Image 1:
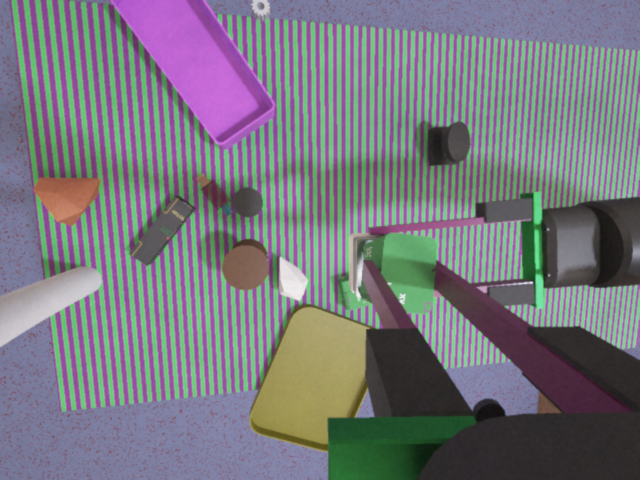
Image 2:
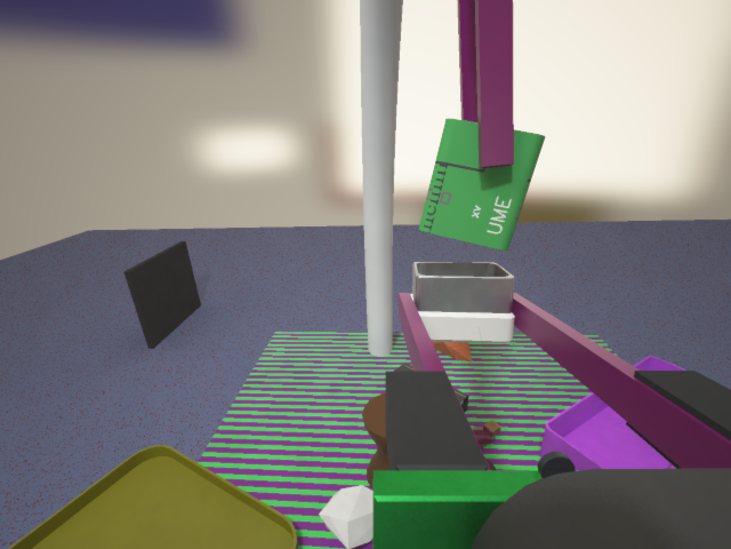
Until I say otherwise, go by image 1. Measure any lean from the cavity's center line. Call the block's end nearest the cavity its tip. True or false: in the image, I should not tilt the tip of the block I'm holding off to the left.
True

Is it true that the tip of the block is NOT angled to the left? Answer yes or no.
no

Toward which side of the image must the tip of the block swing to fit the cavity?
Right

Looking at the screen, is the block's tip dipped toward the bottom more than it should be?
Yes

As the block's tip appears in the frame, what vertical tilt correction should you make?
Tip tilted up

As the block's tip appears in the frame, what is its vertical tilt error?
Tip tilted down

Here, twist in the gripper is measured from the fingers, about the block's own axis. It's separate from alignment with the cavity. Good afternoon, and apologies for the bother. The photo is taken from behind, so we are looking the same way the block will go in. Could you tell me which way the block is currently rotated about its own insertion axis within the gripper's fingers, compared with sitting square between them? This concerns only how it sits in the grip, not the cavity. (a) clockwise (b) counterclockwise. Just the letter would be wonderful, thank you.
a

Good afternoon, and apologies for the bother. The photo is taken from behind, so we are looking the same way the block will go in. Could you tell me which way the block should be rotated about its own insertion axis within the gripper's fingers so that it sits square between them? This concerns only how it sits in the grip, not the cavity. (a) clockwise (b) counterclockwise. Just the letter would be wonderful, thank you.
b

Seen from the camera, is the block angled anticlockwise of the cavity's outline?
No

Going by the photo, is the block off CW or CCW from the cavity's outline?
It's off 7.9° CW.

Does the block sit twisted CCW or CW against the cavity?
It sits twisted 7.9° CW.
